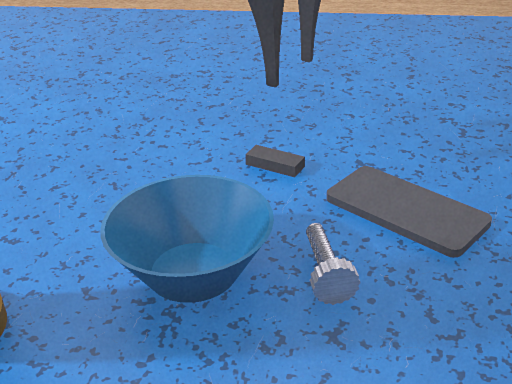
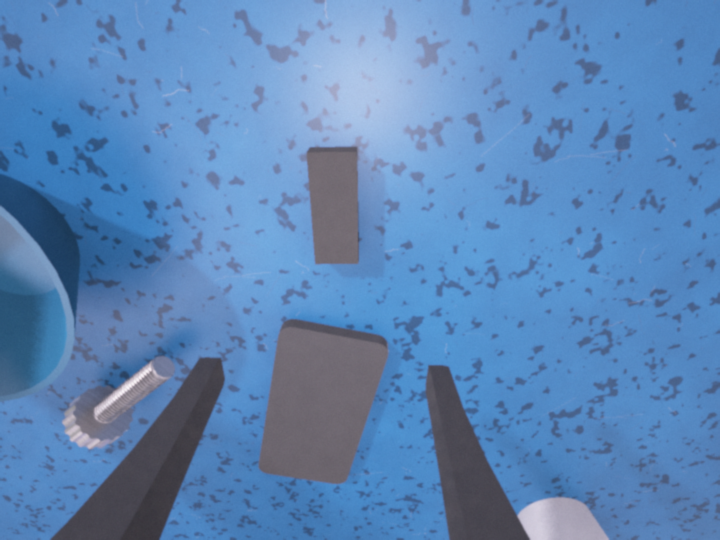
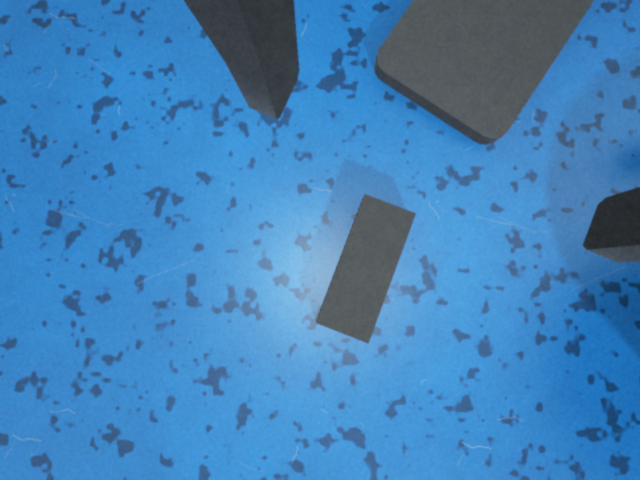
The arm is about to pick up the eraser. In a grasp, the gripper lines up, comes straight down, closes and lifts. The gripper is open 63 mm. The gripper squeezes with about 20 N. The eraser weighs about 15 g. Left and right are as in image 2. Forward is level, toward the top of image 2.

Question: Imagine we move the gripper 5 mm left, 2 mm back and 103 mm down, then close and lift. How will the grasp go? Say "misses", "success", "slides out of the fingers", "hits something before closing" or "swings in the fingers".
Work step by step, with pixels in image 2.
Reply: Open fingertips: [275, 239] and [391, 242]
Their height above the table: 6 mm
Way in: clear.
The fingers overlap it by 7 mm from their tips.
Width at the pads: 23 mm
Once gripped, the pads press on it head-on.
Weight: about 15 g
Center of mass: [335, 207], 19 mm horizontally from the middle of where it's gripped
The pads can hold that.
Answer: success

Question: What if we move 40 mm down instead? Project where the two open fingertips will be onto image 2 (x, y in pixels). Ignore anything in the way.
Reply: [256, 298] and [413, 303]

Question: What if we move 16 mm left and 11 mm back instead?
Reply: [178, 393] and [373, 400]

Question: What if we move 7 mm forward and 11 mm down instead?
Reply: [230, 328] and [424, 334]

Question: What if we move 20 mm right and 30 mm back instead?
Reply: [295, 434] and [478, 440]

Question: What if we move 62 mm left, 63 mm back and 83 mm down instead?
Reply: [182, 349] and [291, 353]

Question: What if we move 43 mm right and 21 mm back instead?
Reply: [361, 417] and [550, 424]

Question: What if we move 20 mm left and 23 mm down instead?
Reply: [189, 321] and [363, 327]
